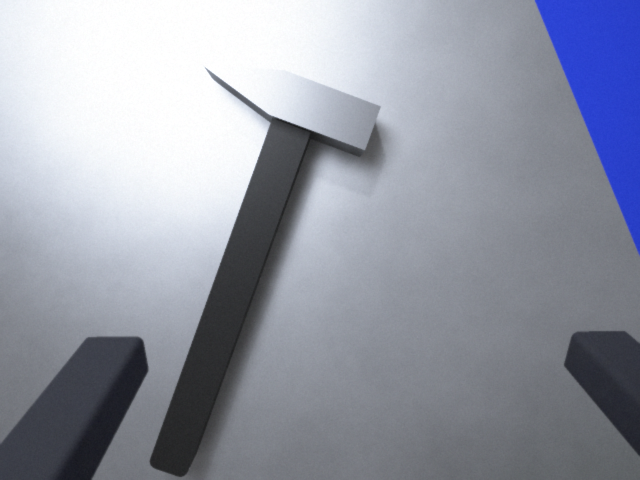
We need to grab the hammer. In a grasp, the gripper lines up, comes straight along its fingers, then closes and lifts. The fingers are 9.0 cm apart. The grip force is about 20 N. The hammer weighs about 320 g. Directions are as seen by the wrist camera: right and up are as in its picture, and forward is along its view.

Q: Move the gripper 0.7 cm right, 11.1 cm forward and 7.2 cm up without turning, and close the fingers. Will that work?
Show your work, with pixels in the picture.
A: Open fingertips: (257, 136) and (447, 136)
Their height above the table: 3.0 cm
Way in: clear.
Between the pads: nothing. They close 0.6 cm short of it.
Answer: No
